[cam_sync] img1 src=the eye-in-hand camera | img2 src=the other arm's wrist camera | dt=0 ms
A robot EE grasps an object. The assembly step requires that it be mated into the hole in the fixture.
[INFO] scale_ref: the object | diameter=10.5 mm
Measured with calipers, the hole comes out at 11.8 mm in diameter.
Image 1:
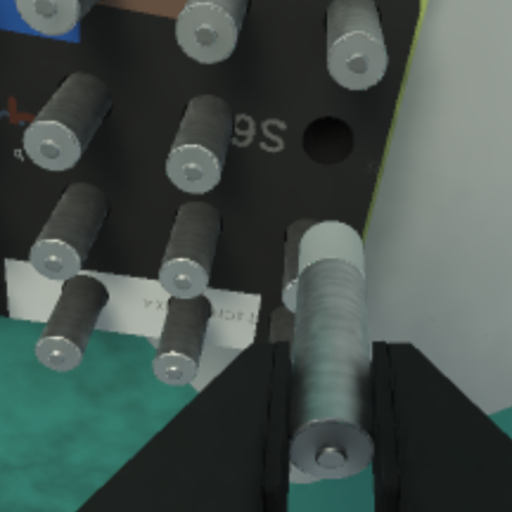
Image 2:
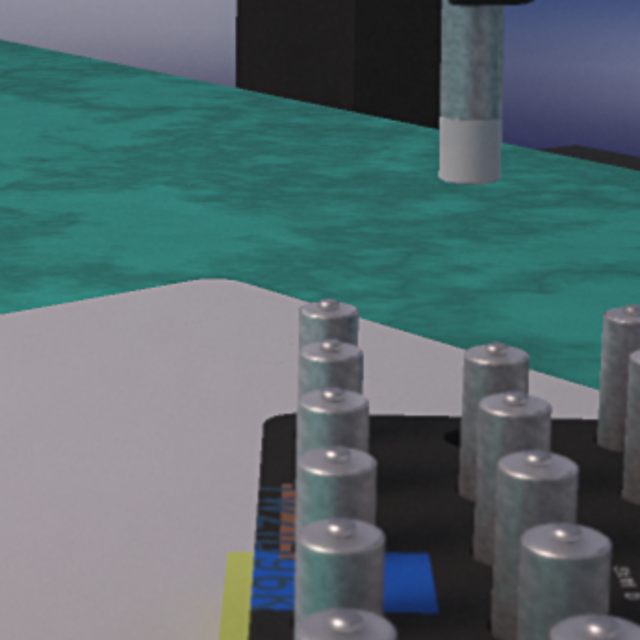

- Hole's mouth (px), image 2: [476, 438]
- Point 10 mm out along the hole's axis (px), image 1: [328, 161]
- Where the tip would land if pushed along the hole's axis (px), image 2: [460, 439]
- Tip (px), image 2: [469, 179]
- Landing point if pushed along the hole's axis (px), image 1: [329, 129]
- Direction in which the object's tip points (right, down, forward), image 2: [0.01, 0.98, 0.20]
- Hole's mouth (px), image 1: [328, 141]
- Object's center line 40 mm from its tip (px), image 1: [331, 426]
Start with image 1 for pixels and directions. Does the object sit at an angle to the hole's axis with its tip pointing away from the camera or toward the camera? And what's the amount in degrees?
Away, 1°
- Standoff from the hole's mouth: 46.7 mm
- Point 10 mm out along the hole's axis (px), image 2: [478, 384]
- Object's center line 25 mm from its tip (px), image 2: [472, 34]
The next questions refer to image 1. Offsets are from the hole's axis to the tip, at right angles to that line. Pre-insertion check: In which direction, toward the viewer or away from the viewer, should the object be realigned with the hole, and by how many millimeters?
Away from the viewer, 2.8 mm
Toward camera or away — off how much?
2.8 mm toward the camera.
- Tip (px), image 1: [331, 247]
